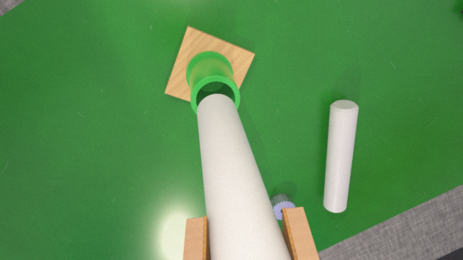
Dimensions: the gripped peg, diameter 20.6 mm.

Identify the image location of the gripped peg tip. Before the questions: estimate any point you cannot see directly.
[216, 110]
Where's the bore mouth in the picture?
[215, 100]
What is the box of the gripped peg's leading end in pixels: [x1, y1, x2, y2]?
[200, 96, 231, 124]
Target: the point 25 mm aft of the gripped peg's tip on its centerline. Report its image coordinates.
[221, 133]
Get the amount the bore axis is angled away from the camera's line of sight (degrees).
24
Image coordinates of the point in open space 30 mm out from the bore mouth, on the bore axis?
[221, 124]
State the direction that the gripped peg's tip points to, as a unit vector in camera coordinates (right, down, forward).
[-0.14, -0.48, 0.86]
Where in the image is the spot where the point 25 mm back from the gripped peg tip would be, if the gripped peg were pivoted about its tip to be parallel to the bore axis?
[221, 133]
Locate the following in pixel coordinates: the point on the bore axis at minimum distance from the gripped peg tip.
[218, 109]
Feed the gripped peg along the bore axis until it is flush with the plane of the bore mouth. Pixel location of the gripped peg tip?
[214, 101]
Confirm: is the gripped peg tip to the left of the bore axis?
yes
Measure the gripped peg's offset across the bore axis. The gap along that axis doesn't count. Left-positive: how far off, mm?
1.0 mm
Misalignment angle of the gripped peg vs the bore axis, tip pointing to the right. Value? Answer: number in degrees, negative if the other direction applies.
0
